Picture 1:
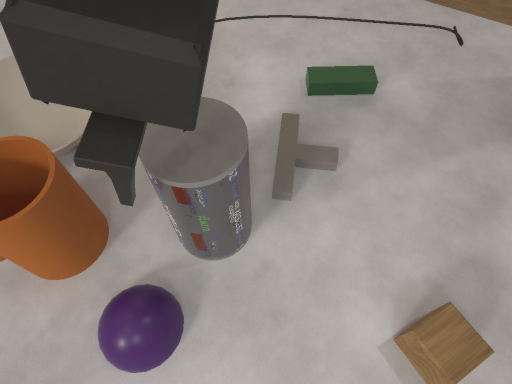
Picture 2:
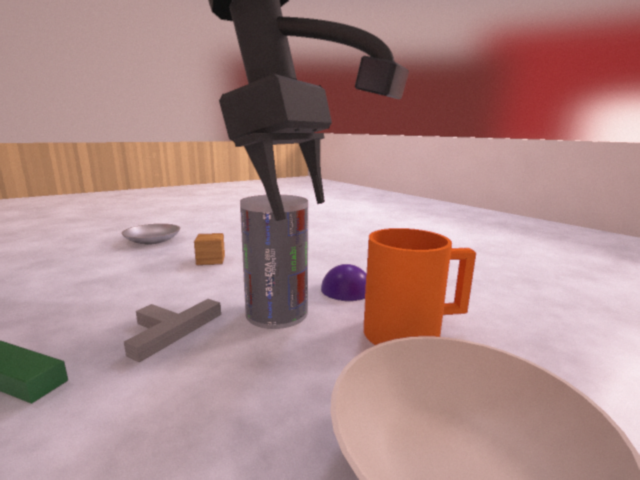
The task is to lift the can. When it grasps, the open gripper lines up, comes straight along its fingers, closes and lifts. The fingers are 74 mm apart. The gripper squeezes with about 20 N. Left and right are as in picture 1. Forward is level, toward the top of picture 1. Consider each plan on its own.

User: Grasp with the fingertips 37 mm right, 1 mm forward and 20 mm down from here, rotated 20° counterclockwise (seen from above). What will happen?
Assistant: It's held firmly, and lifts cleanly.

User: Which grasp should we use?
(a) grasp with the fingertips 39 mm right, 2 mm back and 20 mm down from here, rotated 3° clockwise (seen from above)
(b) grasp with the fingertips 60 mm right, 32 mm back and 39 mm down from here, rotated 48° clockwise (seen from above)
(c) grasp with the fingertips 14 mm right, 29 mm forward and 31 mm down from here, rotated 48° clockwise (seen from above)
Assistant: (a)

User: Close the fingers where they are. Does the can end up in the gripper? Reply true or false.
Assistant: false

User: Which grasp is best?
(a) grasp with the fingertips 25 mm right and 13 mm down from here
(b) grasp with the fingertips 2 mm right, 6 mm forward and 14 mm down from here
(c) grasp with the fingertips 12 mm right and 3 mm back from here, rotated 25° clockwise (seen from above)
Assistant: (a)

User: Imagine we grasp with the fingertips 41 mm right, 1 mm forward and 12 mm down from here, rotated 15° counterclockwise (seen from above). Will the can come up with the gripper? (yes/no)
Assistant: yes

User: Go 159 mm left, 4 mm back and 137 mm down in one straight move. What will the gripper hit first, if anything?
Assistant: The mug

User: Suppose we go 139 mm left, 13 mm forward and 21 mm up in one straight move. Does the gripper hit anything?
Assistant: No.
